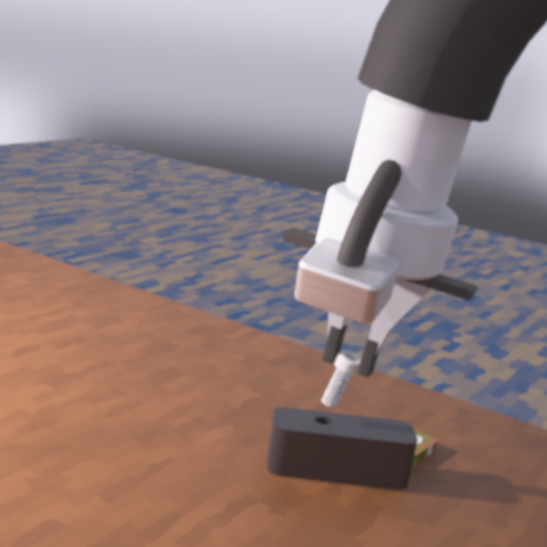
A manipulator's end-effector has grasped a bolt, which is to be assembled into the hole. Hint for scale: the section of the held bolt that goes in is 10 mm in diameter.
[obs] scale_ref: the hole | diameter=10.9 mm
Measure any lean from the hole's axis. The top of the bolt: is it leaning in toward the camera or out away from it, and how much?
In toward the camera, 7.6 degrees
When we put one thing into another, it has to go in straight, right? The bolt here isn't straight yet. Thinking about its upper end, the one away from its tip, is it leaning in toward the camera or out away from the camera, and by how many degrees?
In toward the camera, 7.6 degrees.
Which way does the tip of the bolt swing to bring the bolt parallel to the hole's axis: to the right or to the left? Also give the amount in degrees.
13.4° right
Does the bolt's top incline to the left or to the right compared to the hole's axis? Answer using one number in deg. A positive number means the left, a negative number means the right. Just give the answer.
-13.4
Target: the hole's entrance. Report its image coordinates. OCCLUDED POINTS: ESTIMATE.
(323, 420)
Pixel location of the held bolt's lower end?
(329, 402)
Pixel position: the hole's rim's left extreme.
(314, 418)
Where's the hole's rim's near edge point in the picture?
(322, 424)
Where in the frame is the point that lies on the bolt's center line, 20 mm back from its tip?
(341, 377)
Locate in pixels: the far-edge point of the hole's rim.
(324, 416)
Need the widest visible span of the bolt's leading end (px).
16
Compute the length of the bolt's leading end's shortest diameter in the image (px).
8
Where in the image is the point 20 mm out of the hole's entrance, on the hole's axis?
(328, 391)
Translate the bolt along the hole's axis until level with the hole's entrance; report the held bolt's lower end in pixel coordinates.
(326, 419)
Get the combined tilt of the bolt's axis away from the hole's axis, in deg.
15.3
